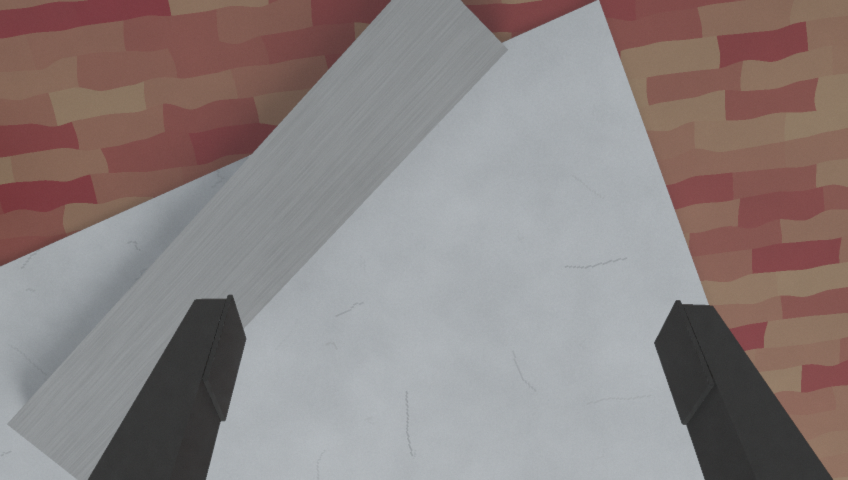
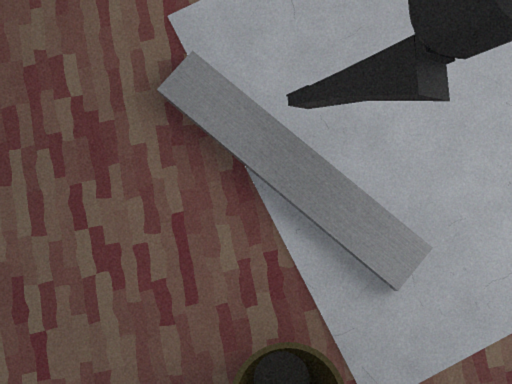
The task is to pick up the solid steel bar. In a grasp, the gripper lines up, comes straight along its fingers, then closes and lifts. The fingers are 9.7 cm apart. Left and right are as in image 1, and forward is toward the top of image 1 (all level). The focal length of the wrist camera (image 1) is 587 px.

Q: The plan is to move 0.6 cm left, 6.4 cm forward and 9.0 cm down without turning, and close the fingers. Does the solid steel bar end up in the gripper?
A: No

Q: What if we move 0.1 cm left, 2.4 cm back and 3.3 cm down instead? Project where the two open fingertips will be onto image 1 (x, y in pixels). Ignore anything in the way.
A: [273, 363] and [607, 366]

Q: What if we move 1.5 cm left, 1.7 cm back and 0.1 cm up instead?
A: [175, 390] and [596, 394]
